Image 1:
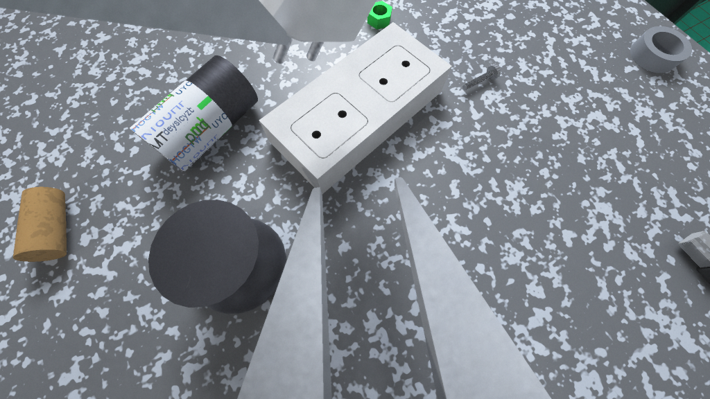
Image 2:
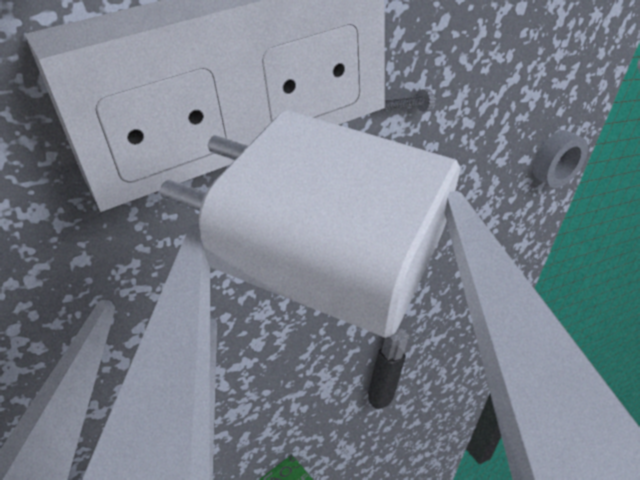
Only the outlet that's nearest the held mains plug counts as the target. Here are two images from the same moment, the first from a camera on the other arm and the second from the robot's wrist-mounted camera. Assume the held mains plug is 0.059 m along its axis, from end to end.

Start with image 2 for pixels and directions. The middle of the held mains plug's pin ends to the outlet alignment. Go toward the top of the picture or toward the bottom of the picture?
down
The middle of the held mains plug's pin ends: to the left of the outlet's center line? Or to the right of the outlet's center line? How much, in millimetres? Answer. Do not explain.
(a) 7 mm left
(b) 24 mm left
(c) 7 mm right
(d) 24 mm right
a
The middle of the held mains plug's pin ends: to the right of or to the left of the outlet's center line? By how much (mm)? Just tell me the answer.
left, 7 mm
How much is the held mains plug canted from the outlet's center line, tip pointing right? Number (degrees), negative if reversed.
-34
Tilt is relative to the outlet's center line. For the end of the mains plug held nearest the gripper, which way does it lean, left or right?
right
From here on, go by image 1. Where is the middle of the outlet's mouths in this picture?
(329, 124)
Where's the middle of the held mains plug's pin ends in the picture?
(295, 59)
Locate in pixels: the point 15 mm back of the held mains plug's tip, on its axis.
(309, 26)
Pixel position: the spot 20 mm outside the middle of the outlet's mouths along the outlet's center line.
(326, 100)
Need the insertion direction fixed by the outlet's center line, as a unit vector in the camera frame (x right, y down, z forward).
[-0.01, 0.34, 0.94]
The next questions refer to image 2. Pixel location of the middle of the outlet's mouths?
(166, 126)
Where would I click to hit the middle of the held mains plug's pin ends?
(189, 164)
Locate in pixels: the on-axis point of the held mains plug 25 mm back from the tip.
(283, 197)
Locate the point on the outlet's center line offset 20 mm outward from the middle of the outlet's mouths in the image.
(190, 155)
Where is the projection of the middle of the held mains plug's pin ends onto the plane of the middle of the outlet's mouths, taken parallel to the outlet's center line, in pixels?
(137, 100)
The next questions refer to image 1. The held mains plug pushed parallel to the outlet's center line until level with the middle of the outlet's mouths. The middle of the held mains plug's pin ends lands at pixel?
(308, 118)
